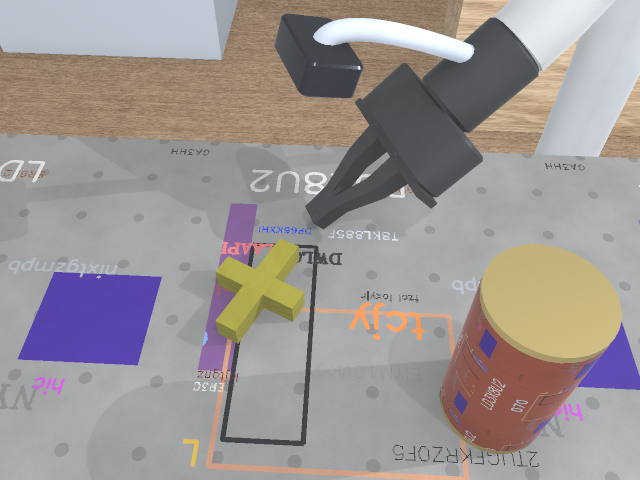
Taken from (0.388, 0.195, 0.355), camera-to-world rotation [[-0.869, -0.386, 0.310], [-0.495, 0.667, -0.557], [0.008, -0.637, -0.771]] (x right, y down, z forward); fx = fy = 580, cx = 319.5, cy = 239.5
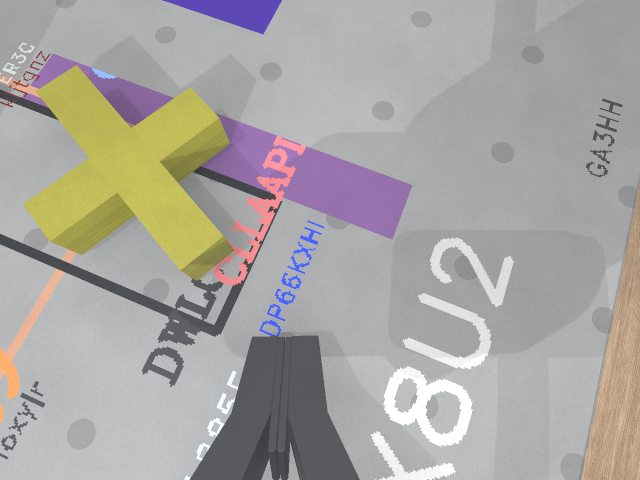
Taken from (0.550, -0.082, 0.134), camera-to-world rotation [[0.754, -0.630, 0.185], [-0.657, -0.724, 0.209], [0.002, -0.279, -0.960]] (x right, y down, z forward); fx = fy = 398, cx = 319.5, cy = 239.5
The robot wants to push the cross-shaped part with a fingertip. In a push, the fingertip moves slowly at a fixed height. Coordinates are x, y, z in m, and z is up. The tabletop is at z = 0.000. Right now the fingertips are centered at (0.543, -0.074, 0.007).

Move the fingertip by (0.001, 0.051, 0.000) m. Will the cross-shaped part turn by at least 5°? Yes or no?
No

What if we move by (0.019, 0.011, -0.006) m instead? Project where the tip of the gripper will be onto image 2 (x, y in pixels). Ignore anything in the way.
(311, 288)

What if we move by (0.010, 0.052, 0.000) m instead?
(211, 210)
